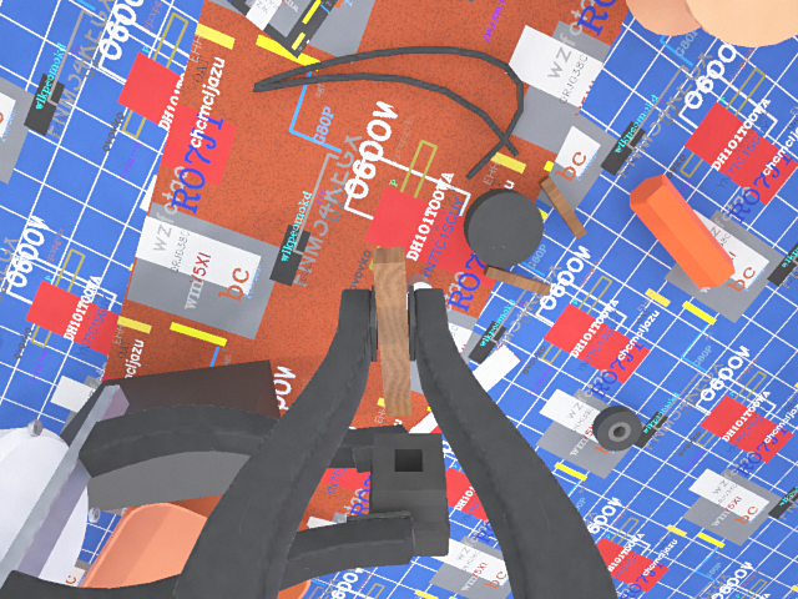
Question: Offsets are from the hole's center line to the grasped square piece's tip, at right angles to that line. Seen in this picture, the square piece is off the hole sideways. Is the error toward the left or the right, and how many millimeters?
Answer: Toward the left, 2.9 mm
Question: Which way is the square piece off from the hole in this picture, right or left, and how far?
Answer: Left, 2.9 mm
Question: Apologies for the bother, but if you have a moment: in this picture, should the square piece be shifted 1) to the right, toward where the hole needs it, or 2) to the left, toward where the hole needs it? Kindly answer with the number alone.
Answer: 1
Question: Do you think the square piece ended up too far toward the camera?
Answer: No
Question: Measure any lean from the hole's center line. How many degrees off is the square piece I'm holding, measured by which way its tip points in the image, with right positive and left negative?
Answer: 3°
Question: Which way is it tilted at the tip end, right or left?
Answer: right
